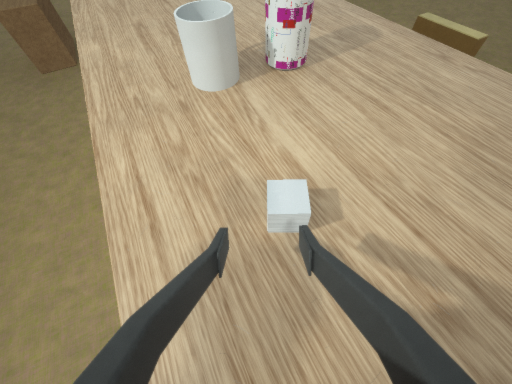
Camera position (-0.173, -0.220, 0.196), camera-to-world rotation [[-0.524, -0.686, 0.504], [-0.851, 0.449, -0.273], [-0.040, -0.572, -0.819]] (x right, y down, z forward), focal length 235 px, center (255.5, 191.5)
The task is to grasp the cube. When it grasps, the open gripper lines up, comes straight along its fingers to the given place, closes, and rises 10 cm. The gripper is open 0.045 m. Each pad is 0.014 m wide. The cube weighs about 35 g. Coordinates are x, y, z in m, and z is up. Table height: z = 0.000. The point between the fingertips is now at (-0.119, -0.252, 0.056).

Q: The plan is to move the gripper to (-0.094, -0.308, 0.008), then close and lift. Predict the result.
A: A finger hits the cube on the way in.
